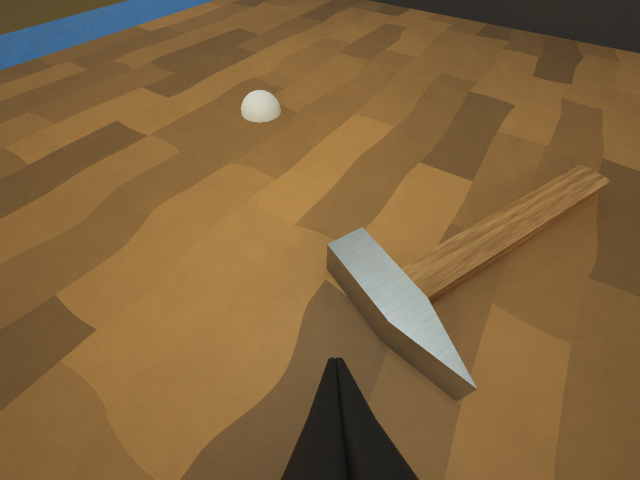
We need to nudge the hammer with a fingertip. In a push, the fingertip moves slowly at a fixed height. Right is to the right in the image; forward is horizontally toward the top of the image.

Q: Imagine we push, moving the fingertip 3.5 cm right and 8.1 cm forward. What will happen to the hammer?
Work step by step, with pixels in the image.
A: The push goes from (335, 360) to (381, 243).
In the image, it goes mostly up.
The center of mass is at (400, 287). Projected to the push's height, it's at (403, 280).
The push's line passes left of the center of mass.
Pushing up, left of the center of mass, turns it clockwise.
Answer: It slides, and turns clockwise by about 25° (seen from above).

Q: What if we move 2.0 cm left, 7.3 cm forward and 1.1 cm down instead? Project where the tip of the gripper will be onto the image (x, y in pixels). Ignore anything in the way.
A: (304, 261)
